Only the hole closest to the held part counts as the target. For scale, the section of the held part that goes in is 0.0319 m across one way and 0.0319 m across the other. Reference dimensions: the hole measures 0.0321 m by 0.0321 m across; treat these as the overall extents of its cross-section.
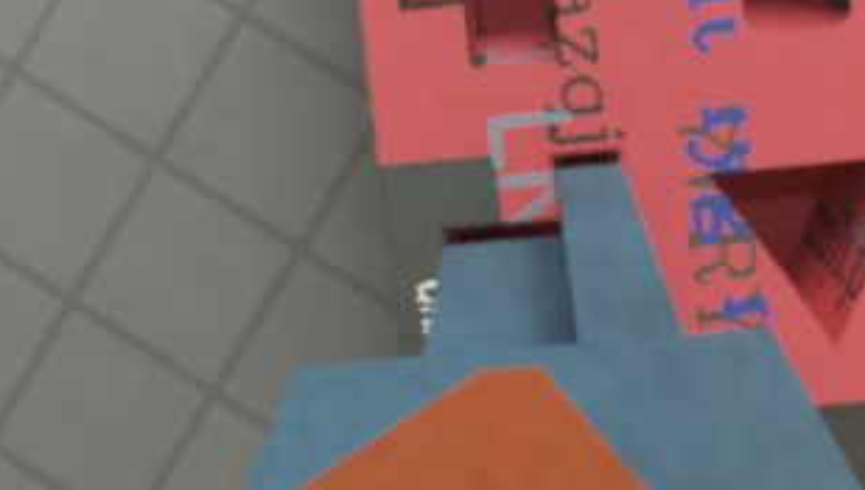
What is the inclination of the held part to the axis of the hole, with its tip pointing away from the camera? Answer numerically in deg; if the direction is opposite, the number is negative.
0
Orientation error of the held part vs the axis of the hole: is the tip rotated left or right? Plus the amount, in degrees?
0°
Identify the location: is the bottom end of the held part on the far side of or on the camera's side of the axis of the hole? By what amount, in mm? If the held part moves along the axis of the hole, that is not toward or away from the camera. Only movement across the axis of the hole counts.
0.0 mm
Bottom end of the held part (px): x=539, y=264
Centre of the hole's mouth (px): x=537, y=250
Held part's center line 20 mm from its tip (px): x=541, y=305
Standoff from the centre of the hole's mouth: 7.8 mm
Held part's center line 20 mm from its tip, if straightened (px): x=542, y=306
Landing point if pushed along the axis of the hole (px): x=538, y=250
